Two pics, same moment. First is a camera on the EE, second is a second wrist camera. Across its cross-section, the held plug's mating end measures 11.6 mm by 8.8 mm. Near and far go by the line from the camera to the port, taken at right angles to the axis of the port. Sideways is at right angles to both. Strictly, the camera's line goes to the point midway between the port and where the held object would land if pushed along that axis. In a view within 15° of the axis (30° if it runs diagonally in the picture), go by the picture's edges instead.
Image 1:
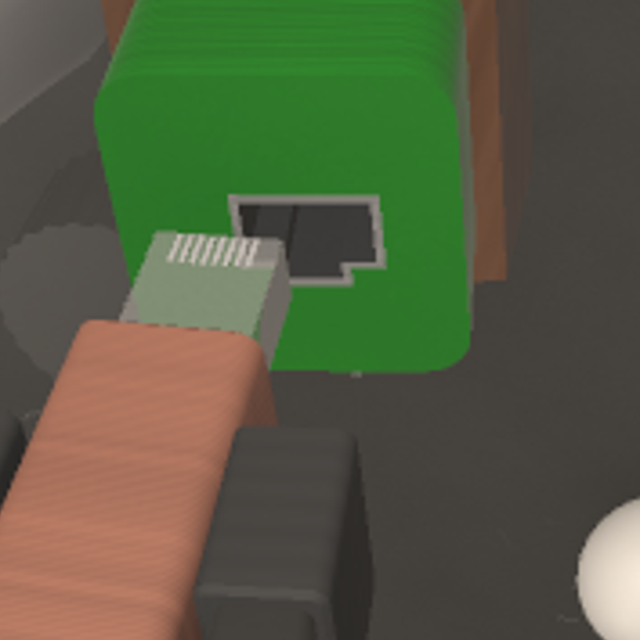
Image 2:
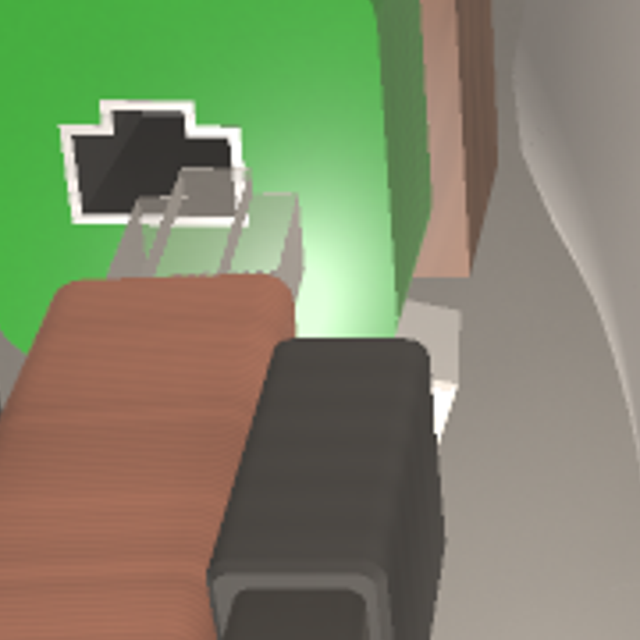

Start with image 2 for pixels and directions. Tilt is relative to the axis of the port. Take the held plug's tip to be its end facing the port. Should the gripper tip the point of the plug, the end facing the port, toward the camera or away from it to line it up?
Toward the camera
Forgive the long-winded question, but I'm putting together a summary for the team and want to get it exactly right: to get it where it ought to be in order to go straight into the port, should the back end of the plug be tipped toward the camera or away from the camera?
Away
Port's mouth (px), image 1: (307, 232)
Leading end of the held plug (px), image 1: (225, 262)
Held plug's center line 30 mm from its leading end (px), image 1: (132, 521)
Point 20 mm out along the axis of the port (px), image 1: (280, 389)
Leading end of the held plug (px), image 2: (223, 230)
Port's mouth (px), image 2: (155, 175)
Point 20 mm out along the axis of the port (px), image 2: (63, 338)
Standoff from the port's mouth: 0.0055 m
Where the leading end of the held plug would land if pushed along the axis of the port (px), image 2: (242, 189)
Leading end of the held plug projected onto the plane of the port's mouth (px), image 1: (234, 222)
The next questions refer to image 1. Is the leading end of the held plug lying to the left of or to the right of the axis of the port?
Left
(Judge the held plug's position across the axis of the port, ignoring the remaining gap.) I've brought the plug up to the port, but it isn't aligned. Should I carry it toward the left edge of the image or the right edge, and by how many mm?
The right edge, 6.7 mm
